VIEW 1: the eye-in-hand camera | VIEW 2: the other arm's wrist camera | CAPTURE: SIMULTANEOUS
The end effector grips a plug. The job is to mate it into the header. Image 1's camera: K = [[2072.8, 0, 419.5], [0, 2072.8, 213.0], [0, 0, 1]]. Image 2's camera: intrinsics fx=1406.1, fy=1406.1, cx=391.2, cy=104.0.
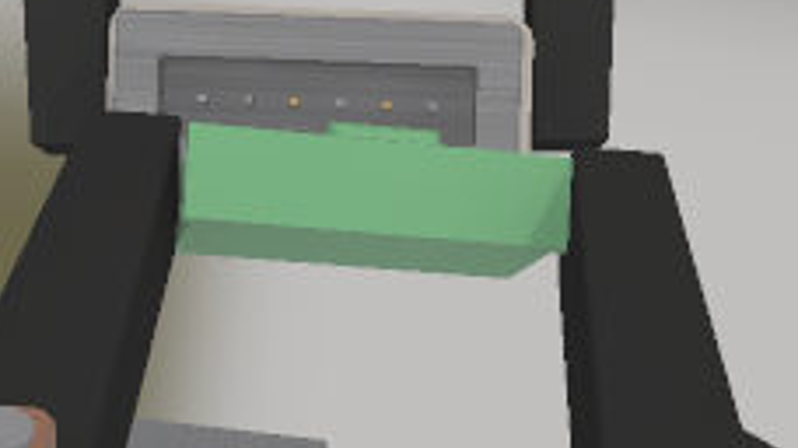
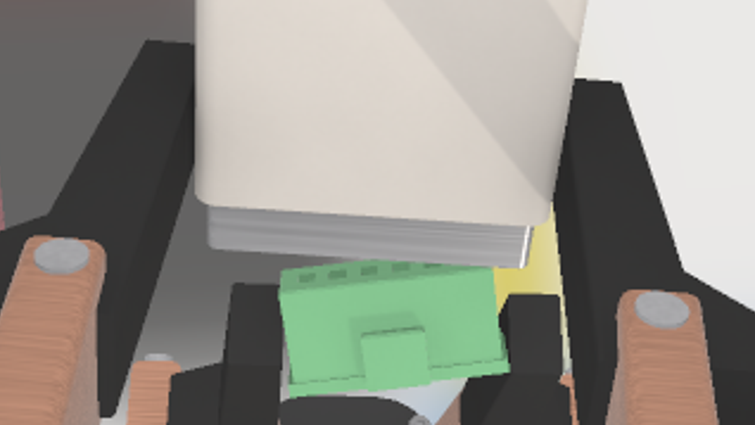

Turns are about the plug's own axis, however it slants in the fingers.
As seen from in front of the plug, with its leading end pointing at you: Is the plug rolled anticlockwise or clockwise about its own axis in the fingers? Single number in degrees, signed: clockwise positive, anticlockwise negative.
2
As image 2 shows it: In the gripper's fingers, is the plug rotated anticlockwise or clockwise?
clockwise
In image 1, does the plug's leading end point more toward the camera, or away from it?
away
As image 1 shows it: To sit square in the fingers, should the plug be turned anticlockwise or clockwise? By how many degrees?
clockwise, 2°
